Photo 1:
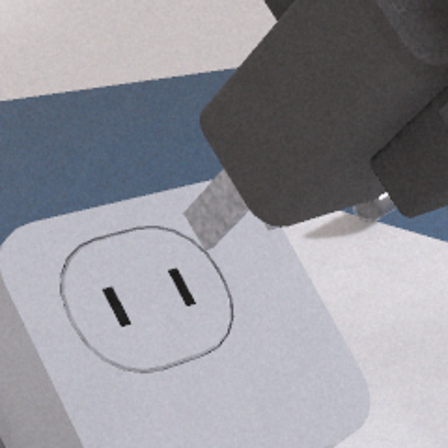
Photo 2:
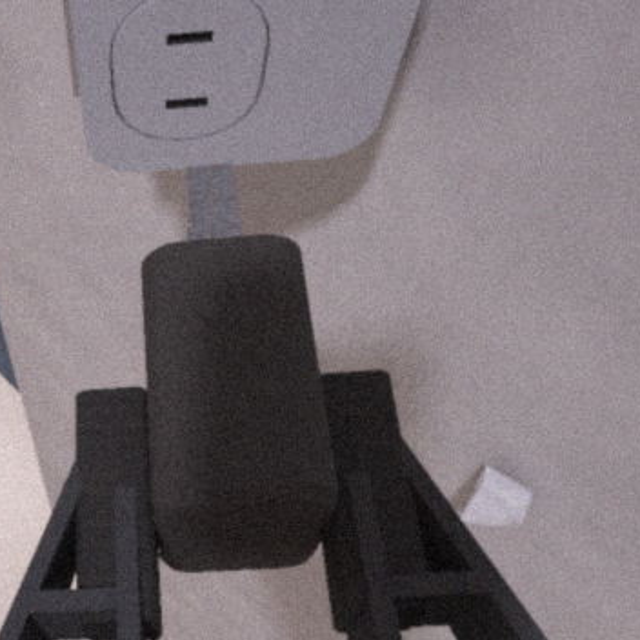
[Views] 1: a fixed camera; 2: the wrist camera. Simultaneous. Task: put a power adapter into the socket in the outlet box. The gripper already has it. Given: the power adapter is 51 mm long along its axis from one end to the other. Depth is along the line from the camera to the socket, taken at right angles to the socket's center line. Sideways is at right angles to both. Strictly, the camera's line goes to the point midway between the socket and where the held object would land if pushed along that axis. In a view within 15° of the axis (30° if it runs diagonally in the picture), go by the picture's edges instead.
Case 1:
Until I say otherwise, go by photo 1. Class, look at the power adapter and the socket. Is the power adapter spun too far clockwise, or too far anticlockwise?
anticlockwise
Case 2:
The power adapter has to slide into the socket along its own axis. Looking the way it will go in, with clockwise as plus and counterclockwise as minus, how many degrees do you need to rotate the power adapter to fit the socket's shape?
+2.5°
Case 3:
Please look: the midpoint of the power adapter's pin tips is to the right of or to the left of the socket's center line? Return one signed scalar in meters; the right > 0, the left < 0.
0.0011
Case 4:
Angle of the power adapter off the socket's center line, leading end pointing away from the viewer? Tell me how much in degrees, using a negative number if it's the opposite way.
-3.4
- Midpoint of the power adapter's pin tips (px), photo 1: [229, 222]
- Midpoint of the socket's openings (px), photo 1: [149, 296]
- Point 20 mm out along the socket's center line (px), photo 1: [208, 233]
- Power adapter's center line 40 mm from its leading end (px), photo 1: [391, 53]
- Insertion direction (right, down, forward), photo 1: [-0.52, 0.51, 0.69]
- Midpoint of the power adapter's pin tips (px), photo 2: [208, 198]
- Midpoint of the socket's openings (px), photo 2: [188, 72]
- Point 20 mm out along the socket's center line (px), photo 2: [199, 176]
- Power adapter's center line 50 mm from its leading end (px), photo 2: [241, 533]
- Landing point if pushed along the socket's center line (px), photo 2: [194, 68]
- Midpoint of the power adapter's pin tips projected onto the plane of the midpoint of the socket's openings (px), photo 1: [155, 300]
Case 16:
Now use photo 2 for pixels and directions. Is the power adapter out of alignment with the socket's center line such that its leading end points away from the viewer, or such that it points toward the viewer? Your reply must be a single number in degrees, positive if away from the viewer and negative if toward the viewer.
3.4
